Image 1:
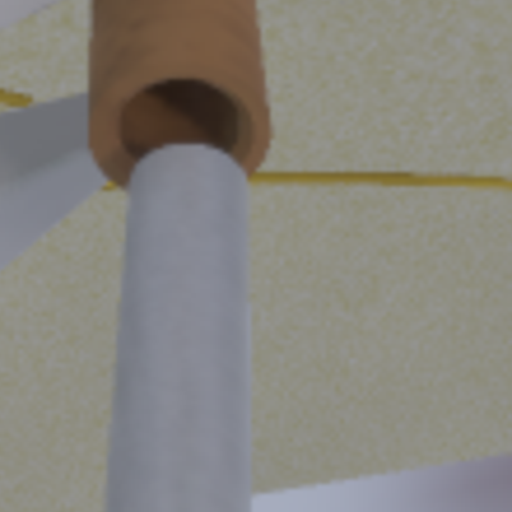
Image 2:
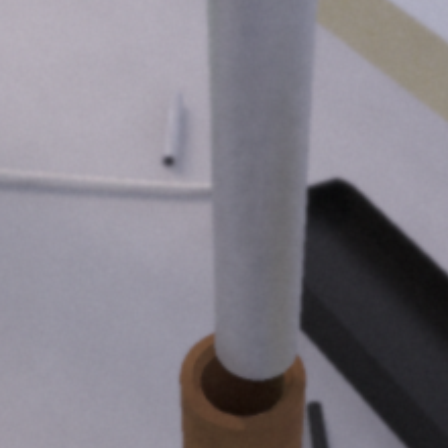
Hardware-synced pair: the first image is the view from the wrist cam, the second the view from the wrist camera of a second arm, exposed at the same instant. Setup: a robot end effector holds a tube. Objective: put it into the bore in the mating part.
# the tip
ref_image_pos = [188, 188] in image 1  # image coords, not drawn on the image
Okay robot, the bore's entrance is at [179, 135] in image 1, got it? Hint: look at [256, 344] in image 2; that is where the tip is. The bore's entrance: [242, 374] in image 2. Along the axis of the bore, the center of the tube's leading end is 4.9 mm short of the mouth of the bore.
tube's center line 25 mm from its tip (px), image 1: [180, 447]
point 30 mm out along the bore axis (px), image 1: [195, 429]
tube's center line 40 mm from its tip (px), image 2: [261, 33]
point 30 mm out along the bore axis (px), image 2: [245, 160]
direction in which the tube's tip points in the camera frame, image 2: [0.01, 0.87, 0.50]
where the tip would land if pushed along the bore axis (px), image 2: [255, 375]
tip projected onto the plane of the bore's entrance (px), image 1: [186, 148]
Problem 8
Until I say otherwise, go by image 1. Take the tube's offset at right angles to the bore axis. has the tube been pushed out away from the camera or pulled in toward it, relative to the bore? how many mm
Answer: pushed out away from the camera, 1.4 mm
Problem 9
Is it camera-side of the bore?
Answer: No.
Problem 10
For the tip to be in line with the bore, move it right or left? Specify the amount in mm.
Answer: left, 0.5 mm
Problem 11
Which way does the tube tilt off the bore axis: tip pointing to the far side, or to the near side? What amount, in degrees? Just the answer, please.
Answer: near side, 1°
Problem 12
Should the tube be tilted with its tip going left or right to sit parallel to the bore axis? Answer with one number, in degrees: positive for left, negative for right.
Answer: +4
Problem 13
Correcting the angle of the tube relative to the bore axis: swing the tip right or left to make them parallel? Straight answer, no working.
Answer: left
